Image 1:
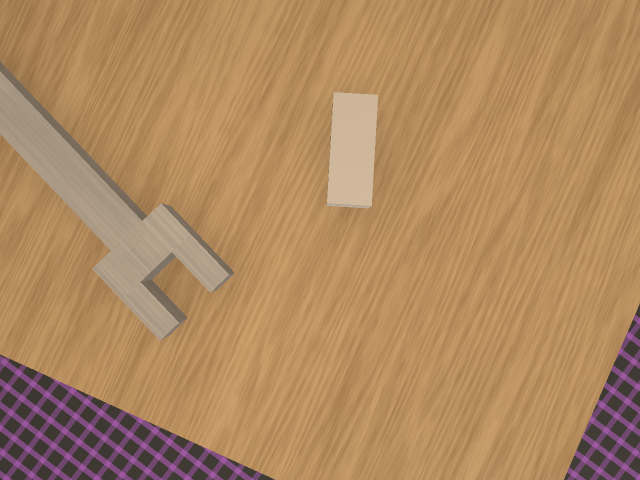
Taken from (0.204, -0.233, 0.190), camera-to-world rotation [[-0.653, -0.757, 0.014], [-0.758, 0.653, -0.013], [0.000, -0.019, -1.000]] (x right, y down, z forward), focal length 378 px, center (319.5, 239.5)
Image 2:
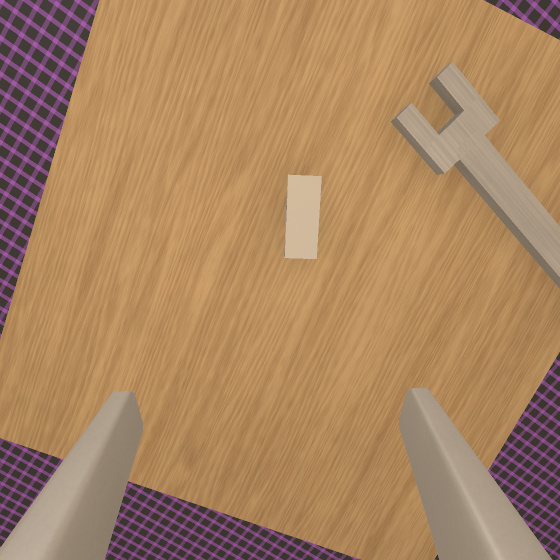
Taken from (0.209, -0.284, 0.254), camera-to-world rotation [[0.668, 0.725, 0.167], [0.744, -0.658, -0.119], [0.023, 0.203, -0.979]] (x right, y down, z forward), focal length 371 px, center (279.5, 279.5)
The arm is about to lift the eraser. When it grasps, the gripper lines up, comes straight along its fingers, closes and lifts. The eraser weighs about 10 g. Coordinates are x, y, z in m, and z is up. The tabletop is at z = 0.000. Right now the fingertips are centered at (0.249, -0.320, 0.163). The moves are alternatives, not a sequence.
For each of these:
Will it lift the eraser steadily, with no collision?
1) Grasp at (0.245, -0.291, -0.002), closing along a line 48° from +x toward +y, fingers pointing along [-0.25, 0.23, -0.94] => No.
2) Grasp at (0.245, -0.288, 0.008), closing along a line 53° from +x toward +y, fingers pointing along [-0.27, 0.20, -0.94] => Yes.
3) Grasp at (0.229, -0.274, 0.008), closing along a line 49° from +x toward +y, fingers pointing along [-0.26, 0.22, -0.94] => Yes.
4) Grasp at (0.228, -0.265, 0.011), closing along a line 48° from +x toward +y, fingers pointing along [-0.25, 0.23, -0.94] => Yes.
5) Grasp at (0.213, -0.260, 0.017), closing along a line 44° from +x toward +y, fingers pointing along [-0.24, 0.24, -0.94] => No.
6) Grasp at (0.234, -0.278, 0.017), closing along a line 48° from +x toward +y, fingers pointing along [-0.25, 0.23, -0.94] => No.
